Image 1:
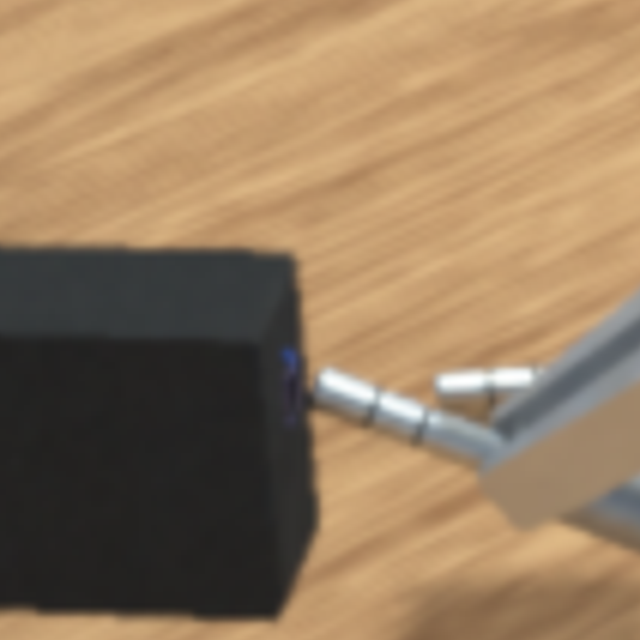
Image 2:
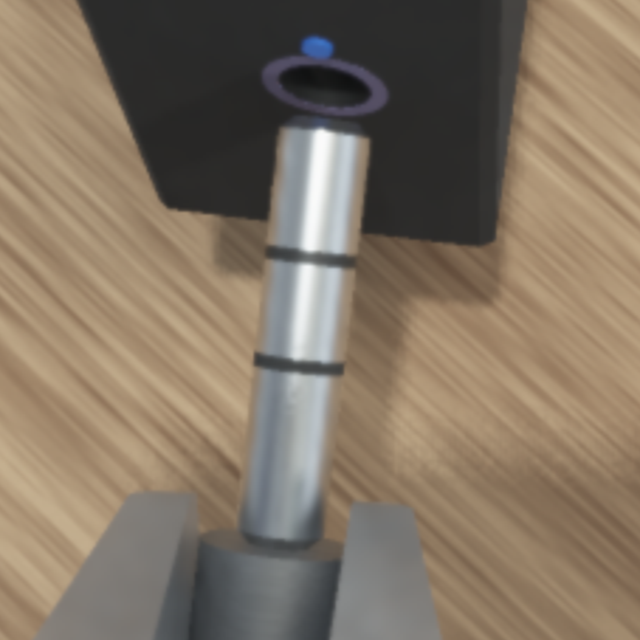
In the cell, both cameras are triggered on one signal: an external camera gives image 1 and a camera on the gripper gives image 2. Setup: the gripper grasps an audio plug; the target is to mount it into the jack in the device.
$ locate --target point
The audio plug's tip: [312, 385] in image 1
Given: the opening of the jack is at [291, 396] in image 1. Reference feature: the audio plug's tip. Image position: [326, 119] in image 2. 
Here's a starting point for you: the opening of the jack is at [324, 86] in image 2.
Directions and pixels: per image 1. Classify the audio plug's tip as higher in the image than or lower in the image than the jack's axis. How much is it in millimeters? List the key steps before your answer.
Tip at [312, 385], jack at [291, 396]
Gap along the axis ≈ 3.2 mm
Pushed straight in, it lands at [291, 385]
Its miss has a component of 11.3 px toward the top of the picture
Scale that way ≈ 6.91 px/mm
Offset = 11.3 / 6.91 = 1.6 mm
=> Higher, 1.6 mm

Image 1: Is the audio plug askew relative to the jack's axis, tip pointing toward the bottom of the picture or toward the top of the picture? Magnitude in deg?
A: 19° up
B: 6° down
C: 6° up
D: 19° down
A

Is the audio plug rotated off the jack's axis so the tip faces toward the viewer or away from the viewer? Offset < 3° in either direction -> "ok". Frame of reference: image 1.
Toward
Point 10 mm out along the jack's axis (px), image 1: [358, 398]
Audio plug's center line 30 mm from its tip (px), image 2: [278, 543]
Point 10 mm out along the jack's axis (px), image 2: [303, 217]
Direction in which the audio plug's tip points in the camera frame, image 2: [0.12, -0.99, -0.11]
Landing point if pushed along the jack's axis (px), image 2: [333, 78]
